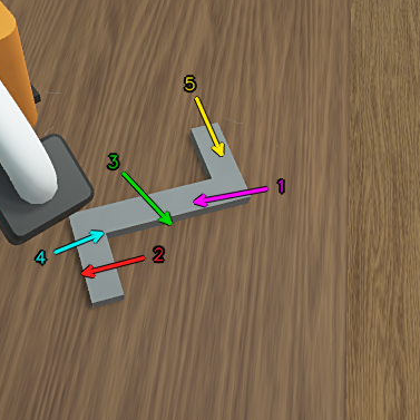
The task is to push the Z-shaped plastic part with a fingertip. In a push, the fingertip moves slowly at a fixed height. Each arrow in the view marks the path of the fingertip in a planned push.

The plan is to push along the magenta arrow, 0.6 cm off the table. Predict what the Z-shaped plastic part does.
It slides along with almost no turn.
